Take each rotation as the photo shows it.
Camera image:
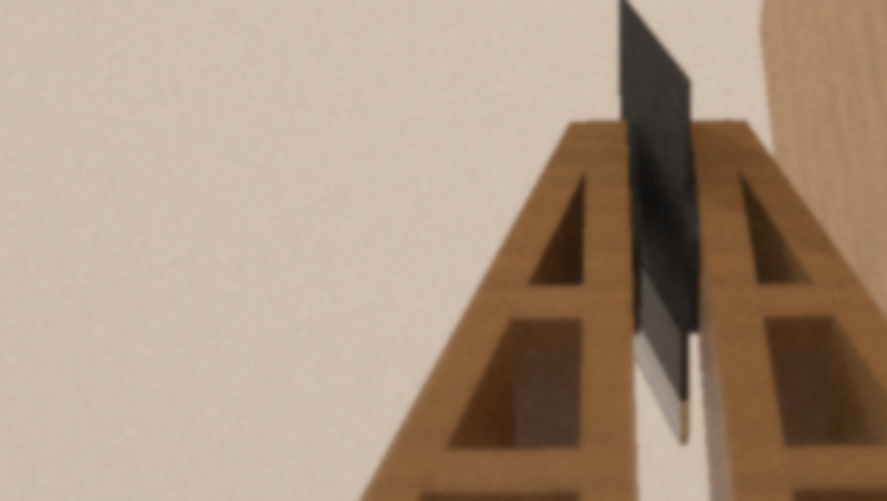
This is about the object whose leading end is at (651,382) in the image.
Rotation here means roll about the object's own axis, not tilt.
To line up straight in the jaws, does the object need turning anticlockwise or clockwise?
clockwise
